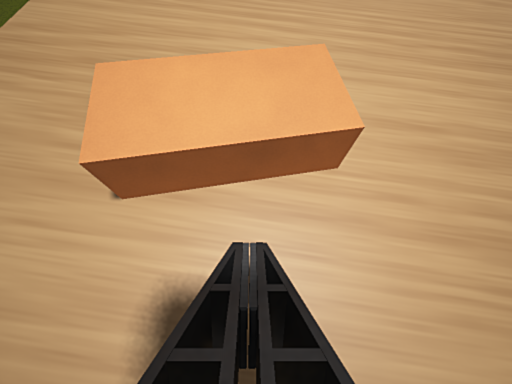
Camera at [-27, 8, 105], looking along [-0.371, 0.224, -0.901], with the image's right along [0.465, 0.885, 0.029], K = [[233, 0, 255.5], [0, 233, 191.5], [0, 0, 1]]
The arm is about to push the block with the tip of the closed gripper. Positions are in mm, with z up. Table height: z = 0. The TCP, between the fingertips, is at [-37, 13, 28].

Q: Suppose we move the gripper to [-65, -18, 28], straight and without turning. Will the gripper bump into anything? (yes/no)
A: no
